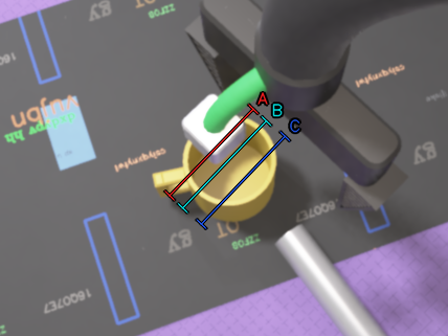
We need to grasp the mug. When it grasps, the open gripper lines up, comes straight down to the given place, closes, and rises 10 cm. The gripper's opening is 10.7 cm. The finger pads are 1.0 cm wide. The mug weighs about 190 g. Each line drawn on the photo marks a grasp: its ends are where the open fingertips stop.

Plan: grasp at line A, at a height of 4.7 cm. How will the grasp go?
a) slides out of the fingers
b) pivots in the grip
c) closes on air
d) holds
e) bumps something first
d
